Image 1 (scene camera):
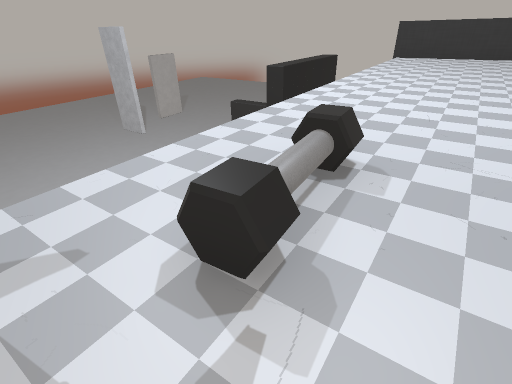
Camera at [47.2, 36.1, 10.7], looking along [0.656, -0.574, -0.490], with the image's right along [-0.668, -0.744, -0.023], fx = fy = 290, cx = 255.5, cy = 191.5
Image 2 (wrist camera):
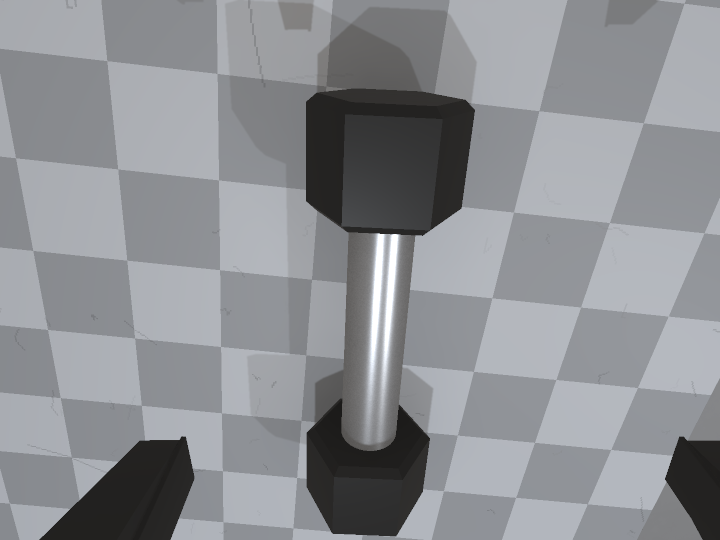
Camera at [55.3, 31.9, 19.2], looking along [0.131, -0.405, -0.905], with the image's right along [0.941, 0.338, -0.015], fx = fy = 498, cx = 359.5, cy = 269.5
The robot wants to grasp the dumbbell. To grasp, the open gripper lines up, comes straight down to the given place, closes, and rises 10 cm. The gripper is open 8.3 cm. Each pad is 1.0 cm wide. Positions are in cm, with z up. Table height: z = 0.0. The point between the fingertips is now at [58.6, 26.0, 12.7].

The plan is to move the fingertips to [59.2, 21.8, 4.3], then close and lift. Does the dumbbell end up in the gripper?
No.
